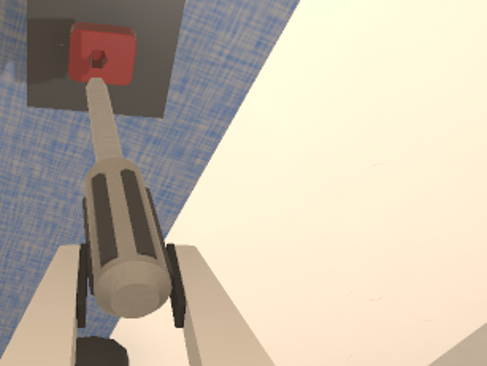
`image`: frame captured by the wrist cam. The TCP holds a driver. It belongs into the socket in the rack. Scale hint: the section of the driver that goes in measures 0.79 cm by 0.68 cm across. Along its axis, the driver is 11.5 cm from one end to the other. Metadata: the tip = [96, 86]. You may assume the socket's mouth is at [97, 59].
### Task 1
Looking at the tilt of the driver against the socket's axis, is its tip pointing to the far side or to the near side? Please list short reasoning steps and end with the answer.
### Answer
If it were straight, the driver would be seen about 22° from end-on
It's seen about 21° from end-on
Its back end leans 22 - 21 = 1° to the near side, so its tip points to the far side
So: far side
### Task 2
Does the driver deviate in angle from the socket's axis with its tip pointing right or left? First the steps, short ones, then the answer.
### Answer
Tip at [96, 86]
50 mm back along its center line: [107, 147]
If it were straight, that would be at [96, 153]
The difference has a component of 11.2 px right
At about 3.35 px/mm, that's 11.2 / 3.35 = 3.3 mm
Its back end leans asin(3.3 / 50) = 4° that way, so its tip points left
So: left
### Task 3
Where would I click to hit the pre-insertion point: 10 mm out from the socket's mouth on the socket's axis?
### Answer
[97, 68]
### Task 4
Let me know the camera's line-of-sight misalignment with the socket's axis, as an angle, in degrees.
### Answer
20
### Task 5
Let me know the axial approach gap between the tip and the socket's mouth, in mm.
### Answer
23.6
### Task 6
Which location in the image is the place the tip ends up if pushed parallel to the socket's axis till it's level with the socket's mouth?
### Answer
[96, 63]
